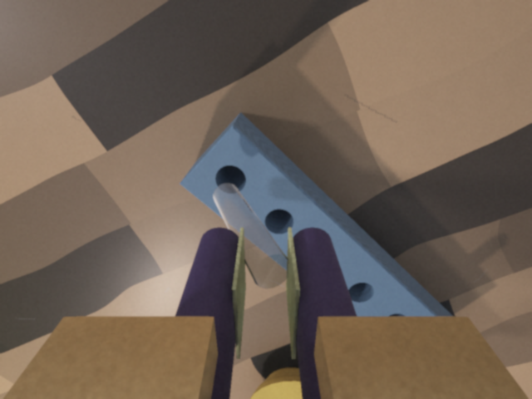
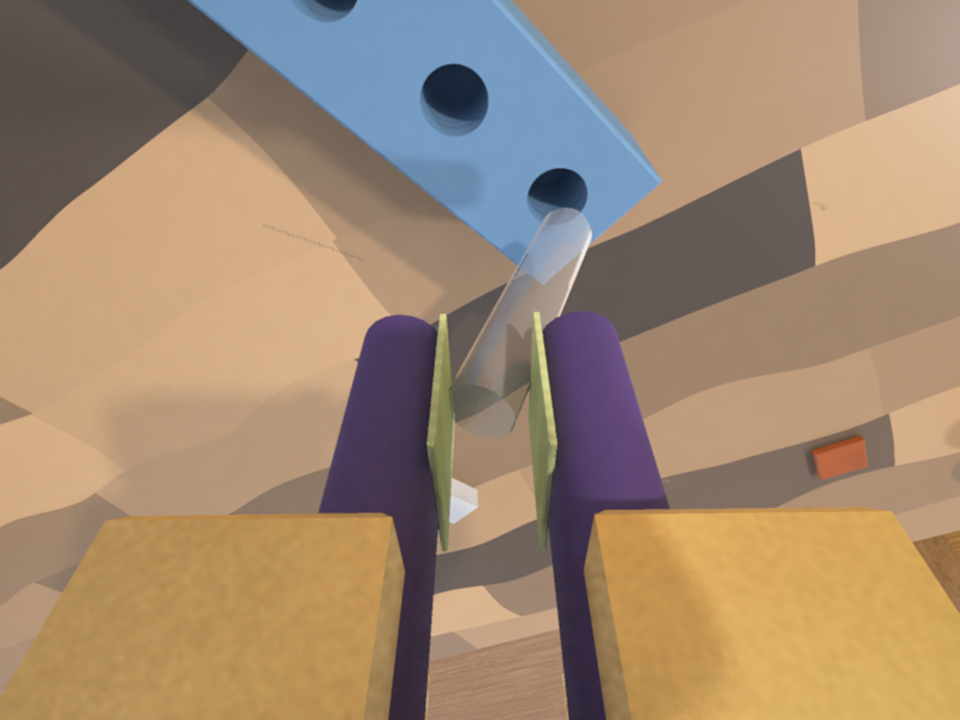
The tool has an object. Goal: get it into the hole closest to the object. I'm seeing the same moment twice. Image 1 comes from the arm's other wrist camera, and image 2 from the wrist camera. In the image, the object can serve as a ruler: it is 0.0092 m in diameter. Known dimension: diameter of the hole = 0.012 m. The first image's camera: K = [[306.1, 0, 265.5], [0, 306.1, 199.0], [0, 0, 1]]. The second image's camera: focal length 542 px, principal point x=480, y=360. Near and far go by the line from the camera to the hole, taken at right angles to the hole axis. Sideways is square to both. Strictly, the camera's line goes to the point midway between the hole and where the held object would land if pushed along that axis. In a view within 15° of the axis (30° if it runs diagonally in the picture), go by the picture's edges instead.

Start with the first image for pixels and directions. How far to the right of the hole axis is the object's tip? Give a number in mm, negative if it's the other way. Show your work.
Tip at x=225, y=194, hole at x=230, y=179
Gap along the axis ≈ 13.1 mm
Pushed straight in, it lands at x=230, y=180
Its miss has a component of 0.2 px to the right
Scale that way ≈ 2.59 px/mm
Offset = 0.2 / 2.59 = 0.1 mm
So: 0.1

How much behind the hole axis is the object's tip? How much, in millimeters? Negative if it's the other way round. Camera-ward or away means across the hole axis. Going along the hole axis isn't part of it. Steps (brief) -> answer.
The first image: tip at x=225, y=194, hole at x=230, y=179
The second image: tip at x=567, y=229, hole at x=557, y=197
Let g be the gap along the axis, d the offset away from the first image's camera, and s the offset to the right in the first image
s ≈ 0.1 mm
In the first image it looks 5.4 mm out along the axis: 0.4 g + 0.92 d = 5.4
In the second image it looks 5.8 mm out along the axis: 0.45 g - 0.68 d - 0.58 s = 5.8
Solving: g = 13.2 mm, d = 0.1 mm
So: 0.1

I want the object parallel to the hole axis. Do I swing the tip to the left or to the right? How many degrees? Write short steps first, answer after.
Tip at x=225, y=194
30 mm back along its center line: x=251, y=236
If it were straight, that would be at x=208, y=242
The difference has a component of 38.7 px to the right
At about 3.78 px/mm, that's 38.7 / 3.78 = 10.2 mm
Its back end leans asin(10.2 / 30) = 20° that way, so its tip points to the left
So: right, 20°

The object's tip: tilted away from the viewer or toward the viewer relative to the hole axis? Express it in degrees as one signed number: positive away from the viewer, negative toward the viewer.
9
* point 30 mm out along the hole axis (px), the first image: x=217, y=217
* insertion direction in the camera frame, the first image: [0.03, -0.43, 0.90]
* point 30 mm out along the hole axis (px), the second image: x=583, y=283
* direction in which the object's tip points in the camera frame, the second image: [0.34, -0.65, 0.68]
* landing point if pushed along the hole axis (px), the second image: x=557, y=196
